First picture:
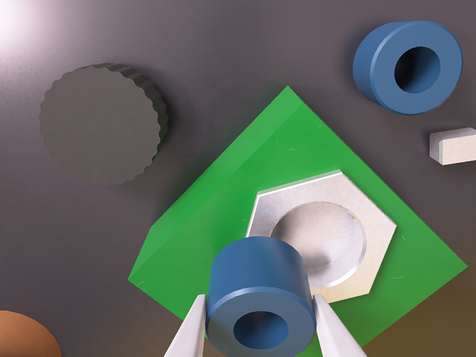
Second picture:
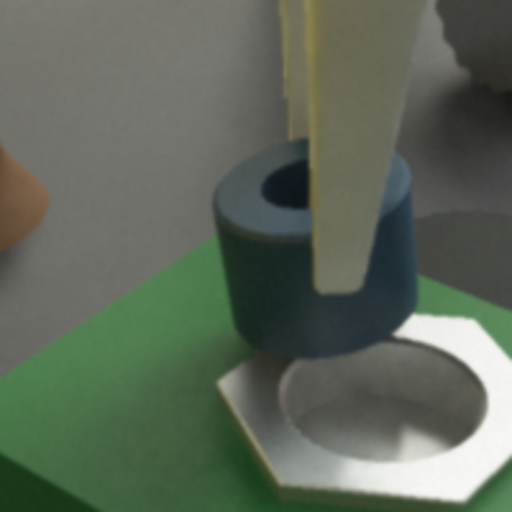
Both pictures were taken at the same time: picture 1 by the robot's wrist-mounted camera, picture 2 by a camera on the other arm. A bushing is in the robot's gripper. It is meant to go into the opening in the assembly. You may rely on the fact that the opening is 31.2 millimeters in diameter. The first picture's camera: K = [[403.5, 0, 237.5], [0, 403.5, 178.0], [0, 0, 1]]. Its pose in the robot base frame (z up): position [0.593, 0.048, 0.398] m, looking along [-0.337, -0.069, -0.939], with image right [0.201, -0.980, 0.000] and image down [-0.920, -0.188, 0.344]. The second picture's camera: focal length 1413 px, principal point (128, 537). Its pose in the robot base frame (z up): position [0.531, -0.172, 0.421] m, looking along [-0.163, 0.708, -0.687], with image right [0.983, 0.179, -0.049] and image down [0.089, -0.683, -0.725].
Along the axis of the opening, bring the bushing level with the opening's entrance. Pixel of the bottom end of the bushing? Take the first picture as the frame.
(257, 266)
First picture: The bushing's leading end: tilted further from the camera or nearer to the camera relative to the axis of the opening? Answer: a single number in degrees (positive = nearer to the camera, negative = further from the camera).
8
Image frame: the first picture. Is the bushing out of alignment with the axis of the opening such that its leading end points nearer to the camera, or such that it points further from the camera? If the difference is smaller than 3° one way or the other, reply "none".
nearer
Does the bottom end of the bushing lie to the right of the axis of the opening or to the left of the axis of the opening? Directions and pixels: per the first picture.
left
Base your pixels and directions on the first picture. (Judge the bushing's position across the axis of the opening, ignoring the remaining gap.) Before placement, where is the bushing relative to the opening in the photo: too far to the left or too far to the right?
It's too far to the left.
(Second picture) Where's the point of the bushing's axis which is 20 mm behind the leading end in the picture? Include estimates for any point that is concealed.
(310, 196)
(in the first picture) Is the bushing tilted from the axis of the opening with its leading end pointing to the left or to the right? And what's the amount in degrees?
right, 3°
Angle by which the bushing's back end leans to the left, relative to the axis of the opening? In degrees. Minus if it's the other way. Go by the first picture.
3
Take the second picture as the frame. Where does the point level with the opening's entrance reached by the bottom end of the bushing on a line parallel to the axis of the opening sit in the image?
(323, 327)
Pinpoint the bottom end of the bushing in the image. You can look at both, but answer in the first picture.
(258, 274)
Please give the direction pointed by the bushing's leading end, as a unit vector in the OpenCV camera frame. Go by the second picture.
[0.20, 0.72, 0.67]
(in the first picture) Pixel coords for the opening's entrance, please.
(316, 247)
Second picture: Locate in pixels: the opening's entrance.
(383, 395)
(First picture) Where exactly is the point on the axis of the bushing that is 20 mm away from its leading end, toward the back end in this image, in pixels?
(260, 323)
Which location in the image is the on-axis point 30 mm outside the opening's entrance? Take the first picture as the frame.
(337, 305)
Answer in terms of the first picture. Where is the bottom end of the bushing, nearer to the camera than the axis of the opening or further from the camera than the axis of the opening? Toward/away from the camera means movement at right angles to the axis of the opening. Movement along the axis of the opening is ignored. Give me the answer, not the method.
further
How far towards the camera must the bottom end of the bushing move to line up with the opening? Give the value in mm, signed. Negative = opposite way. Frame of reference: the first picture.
3
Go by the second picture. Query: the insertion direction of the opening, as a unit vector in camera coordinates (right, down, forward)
[0.05, 0.72, 0.69]
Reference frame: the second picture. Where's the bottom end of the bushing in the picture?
(324, 302)
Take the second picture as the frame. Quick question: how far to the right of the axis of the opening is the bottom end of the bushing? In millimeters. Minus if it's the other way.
-11
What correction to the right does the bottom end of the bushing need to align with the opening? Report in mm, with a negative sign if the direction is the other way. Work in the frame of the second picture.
11
